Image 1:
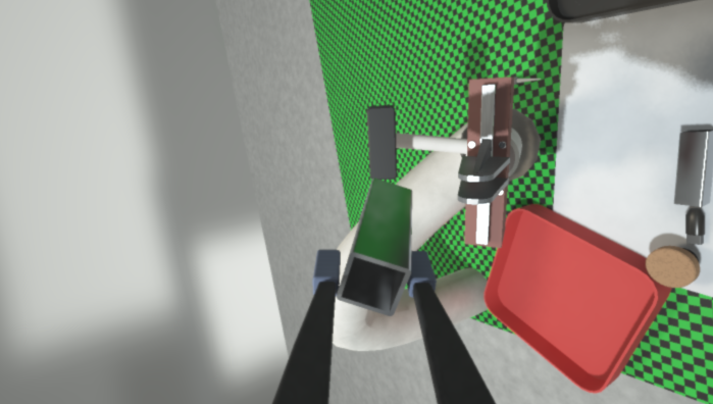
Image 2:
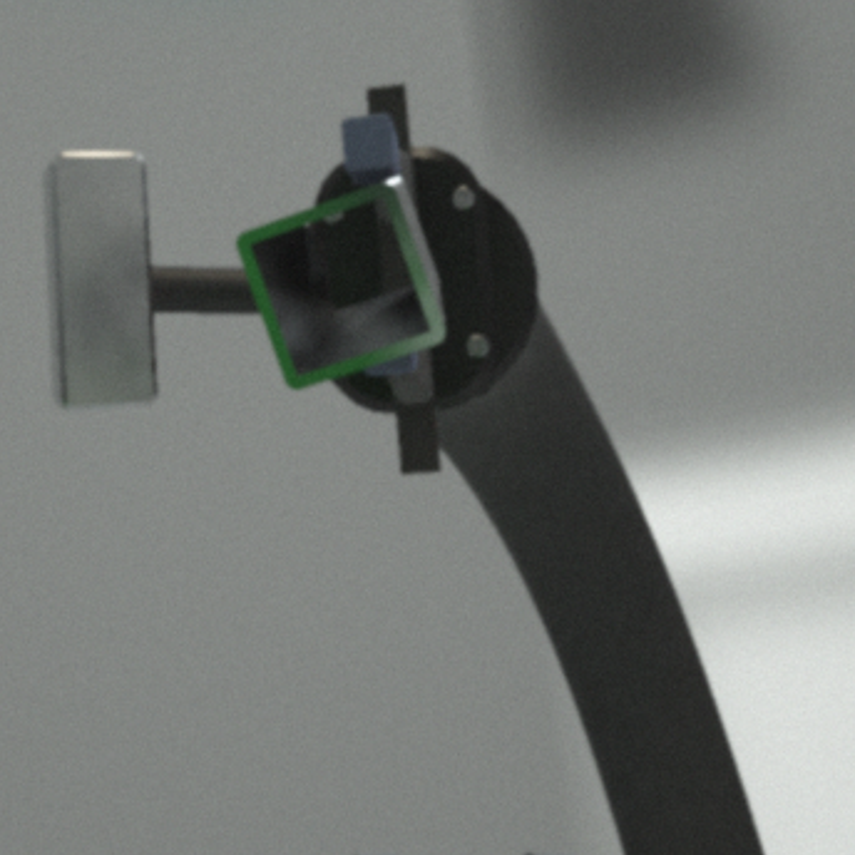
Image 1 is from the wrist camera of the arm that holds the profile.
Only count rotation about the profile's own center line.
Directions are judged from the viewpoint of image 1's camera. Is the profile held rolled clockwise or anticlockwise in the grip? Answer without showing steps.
clockwise

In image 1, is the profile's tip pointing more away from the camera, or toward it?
away
